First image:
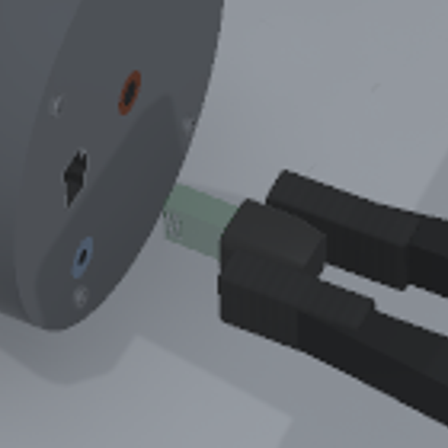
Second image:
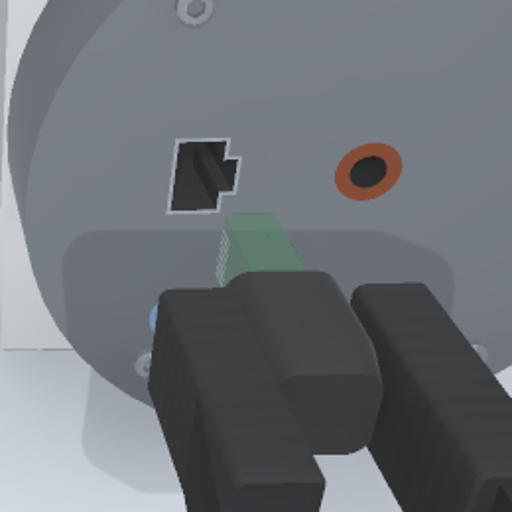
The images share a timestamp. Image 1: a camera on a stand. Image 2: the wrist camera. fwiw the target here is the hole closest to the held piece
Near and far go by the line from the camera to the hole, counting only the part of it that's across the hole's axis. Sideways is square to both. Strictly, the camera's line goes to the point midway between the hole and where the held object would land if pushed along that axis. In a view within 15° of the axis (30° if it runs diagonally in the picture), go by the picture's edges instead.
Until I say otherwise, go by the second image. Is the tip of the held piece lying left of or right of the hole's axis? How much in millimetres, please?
right, 0.8 mm

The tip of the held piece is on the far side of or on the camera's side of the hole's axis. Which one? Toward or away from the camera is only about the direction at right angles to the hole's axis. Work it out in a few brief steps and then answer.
The second image: tip at (243, 248), hole at (197, 176)
The first image: tip at (171, 210), hole at (73, 179)
Let g be the gap along the axis, d the offset away from the second image's camera, and s the offset to the right in the second image
s ≈ 0.8 mm
In the second image it looks 11.6 mm out along the axis: 0.55 g + 0.84 d = 11.6
In the first image it looks 21.7 mm out along the axis: 0.94 g + 0.35 d + 0.03 s = 21.7
Solving: g = 23.7 mm, d = -1.7 mm
So: camera's side

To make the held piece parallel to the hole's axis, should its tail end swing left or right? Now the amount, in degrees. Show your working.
Tip at (243, 248)
30 mm back along its center line: (311, 391)
If it were straight, that would be at (319, 390)
The difference has a component of 7.6 px left
At about 9.04 px/mm, that's 7.6 / 9.04 = 0.8 mm
Its tail end leans asin(0.8 / 30) = 2° that way, so its tip points right
So: right, 2°
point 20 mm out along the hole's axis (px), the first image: (156, 209)
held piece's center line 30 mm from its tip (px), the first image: (296, 261)
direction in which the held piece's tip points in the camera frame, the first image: [-0.89, -0.39, 0.25]
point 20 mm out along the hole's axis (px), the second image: (234, 245)
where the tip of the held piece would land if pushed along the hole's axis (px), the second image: (198, 166)
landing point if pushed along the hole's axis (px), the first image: (72, 174)
